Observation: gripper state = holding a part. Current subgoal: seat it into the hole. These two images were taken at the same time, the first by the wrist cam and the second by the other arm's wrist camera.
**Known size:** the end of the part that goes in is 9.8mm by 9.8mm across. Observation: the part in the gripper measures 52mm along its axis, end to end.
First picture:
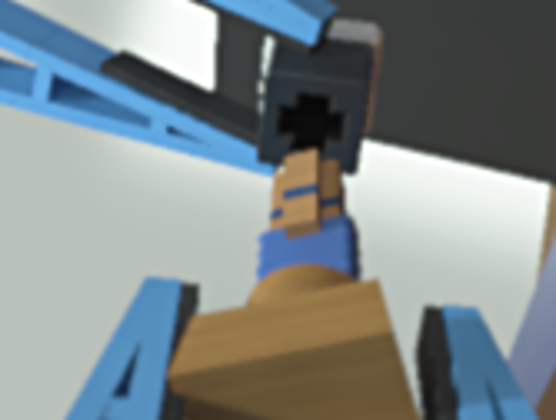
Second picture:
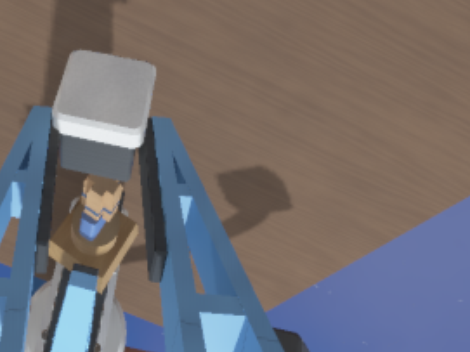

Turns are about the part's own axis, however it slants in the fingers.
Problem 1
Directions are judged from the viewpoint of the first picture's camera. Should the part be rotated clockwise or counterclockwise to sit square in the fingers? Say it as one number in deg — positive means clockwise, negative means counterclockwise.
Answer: 21
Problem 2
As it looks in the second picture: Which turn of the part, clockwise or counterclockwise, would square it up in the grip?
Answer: Counterclockwise
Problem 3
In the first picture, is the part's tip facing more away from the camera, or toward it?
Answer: Away
